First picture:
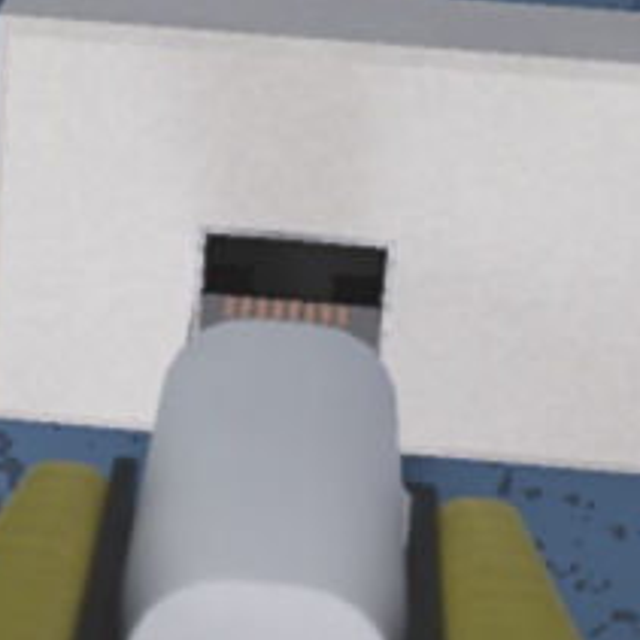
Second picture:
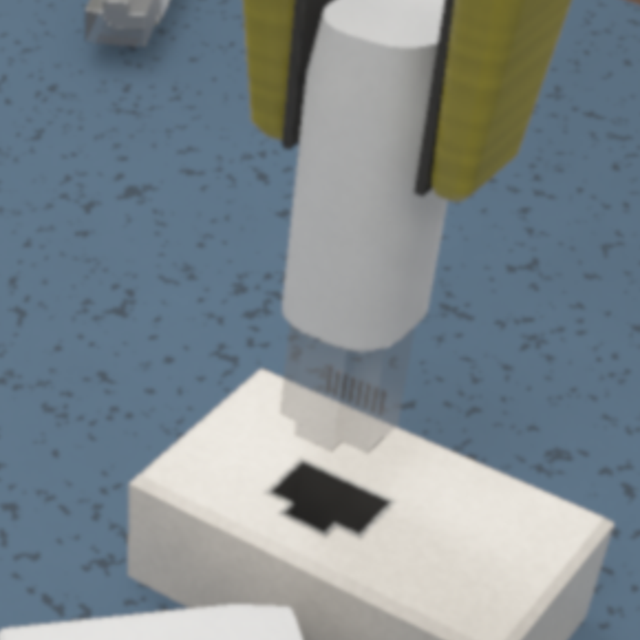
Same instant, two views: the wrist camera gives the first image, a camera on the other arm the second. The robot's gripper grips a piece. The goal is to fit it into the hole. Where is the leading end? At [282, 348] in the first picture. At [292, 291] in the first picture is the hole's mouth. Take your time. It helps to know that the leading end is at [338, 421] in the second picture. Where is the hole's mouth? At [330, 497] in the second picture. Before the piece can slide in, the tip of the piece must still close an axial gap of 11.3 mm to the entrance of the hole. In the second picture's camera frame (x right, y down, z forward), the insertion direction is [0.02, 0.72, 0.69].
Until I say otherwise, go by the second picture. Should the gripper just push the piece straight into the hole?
Yes. It's lined up and straight, so push it straight in.
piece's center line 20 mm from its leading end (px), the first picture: [273, 472]
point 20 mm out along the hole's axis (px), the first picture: [283, 401]
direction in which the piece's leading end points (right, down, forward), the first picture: [0.08, -0.29, 0.95]
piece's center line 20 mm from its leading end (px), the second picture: [359, 271]
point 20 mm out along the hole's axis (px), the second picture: [348, 360]
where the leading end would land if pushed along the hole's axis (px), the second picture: [327, 495]
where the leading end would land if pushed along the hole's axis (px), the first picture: [287, 289]
